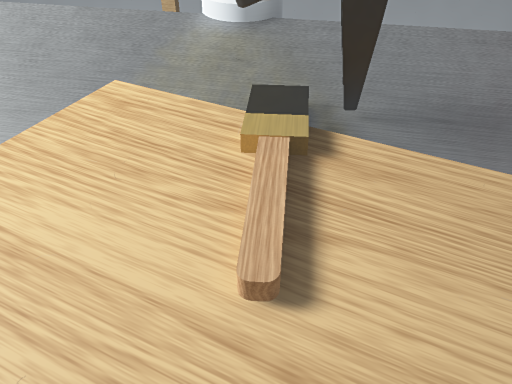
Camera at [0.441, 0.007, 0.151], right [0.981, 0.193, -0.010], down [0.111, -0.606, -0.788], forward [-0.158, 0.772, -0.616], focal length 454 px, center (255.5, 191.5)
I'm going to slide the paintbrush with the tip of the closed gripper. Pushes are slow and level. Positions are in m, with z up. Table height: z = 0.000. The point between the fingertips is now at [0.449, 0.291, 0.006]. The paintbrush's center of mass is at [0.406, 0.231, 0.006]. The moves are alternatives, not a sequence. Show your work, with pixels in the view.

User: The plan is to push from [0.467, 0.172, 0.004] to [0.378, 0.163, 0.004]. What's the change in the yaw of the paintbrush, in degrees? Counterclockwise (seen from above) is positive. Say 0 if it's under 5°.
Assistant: Center of mass: [273, 148]
Path: [380, 230] to [194, 220]
Looking along the push, its line passes 0.064 m left of the center of mass.
Pushing on the left turns it clockwise.
Answer: -26

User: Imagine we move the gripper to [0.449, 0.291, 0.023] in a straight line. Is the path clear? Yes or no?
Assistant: Path of the gripper's tip: [349, 107] to [352, 84]
Height above the table: 0.006 m to 0.023 m
Nothing is in the way.
Answer: Yes

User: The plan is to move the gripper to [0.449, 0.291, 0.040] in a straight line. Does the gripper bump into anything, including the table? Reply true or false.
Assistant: Path of the gripper's tip: [349, 107] to [355, 58]
Height above the table: 0.006 m to 0.040 m
Nothing is in the way.
Answer: false

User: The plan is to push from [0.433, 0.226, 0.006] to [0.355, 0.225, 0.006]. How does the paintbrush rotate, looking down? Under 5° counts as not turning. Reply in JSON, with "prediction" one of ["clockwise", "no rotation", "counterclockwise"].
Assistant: Center of mass: [273, 148]
Path: [318, 158] to [186, 146]
Looking along the push, its line passes 0.005 m left of the center of mass.
Pushing on the left turns it clockwise.
Answer: {"prediction": "clockwise"}

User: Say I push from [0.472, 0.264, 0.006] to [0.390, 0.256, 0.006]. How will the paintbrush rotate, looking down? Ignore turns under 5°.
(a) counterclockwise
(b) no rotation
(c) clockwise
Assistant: Center of mass: [273, 148]
Path: [386, 130] to [255, 125]
Looking along the push, its line passes 0.026 m right of the center of mass.
Pushing on the right turns it counterclockwise.
Answer: a
